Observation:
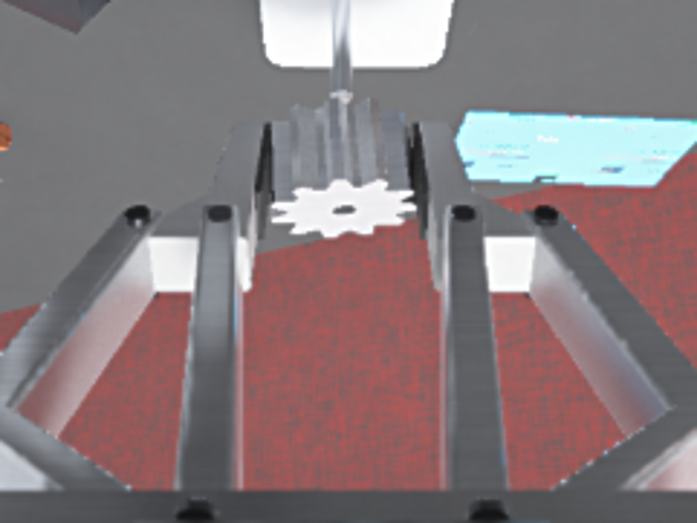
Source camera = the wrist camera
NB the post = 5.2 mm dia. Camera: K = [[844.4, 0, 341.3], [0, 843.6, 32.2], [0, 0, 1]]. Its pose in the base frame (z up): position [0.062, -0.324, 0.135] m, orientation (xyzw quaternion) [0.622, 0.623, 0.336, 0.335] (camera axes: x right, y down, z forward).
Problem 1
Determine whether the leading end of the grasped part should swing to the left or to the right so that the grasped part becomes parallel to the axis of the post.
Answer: Right

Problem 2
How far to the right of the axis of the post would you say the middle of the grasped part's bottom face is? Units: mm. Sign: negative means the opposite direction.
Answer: -0.9

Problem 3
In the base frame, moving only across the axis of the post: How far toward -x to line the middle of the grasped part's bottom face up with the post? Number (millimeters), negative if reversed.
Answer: -0.2

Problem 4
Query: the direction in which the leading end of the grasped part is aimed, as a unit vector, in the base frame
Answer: [0.00, -0.07, -1.00]

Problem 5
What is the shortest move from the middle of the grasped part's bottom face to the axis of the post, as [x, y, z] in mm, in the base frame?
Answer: [0.2, 0.9, 0.0]

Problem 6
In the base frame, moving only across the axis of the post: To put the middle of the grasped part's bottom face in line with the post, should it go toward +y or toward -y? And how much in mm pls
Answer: +y, 0.9 mm

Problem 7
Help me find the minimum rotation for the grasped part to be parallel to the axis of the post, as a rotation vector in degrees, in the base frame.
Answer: [4, 0, 0]

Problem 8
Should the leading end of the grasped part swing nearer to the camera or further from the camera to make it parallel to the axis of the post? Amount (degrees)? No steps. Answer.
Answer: 0°

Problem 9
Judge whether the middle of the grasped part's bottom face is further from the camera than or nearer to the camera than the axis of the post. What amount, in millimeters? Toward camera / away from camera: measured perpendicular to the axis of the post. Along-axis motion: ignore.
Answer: Nearer, 0.2 mm
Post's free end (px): [342, 100]
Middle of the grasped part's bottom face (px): [338, 131]
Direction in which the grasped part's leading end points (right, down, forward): [-0.07, -0.83, 0.55]
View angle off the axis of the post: 61°
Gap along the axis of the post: 8.1 mm
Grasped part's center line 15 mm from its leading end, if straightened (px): [338, 193]
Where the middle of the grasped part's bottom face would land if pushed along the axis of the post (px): [338, 99]
